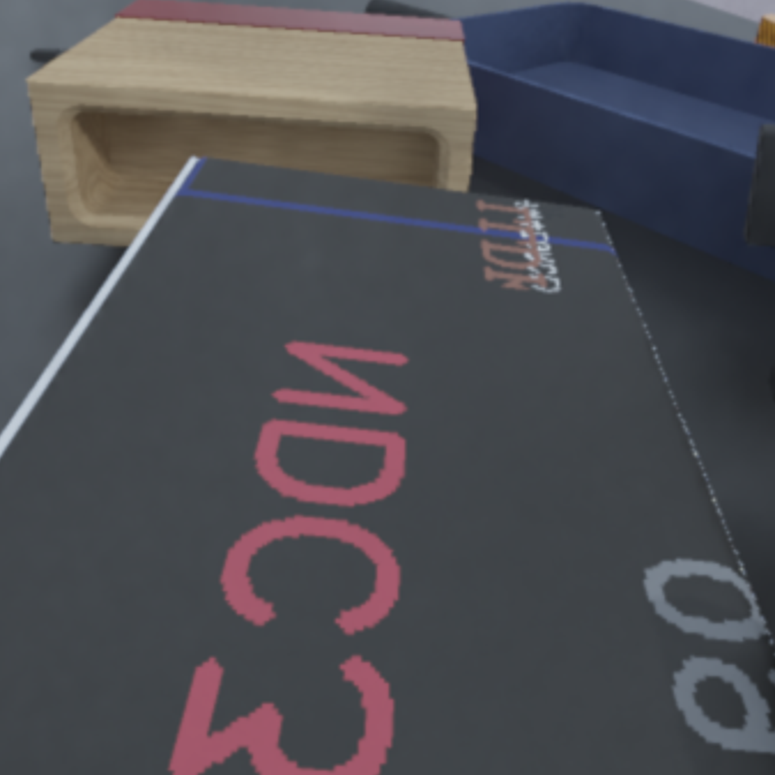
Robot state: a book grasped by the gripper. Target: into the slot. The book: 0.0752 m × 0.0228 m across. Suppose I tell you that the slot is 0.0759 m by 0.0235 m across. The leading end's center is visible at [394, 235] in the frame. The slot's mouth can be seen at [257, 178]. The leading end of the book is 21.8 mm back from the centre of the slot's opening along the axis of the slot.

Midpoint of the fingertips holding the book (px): [348, 693]
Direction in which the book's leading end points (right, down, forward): [0.00, -0.47, 0.88]
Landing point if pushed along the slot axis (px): [396, 187]
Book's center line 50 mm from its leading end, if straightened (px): [387, 414]
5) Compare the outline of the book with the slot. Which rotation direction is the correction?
Counterclockwise
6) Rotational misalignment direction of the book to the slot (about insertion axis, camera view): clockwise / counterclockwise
clockwise
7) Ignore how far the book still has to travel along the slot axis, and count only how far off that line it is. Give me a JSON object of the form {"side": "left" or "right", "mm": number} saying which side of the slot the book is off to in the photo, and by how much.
{"side": "right", "mm": 29}
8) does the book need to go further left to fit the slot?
yes
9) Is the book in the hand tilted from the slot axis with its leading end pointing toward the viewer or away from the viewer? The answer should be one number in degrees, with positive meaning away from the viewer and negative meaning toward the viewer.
-1
